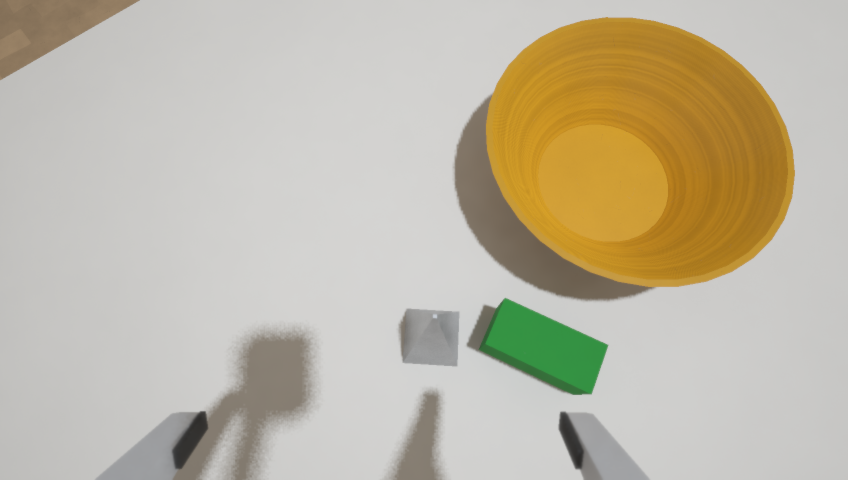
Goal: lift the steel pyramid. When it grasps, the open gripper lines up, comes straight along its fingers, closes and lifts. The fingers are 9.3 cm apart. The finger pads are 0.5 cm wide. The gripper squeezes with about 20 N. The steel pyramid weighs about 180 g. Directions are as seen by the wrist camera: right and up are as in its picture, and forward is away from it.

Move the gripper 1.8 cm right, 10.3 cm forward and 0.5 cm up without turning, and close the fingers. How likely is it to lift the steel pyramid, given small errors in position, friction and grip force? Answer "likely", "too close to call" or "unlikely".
likely

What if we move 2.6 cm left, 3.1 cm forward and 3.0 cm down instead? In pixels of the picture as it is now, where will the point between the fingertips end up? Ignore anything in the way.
(312, 475)

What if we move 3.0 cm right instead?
(498, 419)

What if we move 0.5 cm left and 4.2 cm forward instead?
(380, 373)

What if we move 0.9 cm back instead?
(380, 433)

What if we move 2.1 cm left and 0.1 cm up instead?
(303, 415)

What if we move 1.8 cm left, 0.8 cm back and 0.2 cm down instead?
(305, 438)
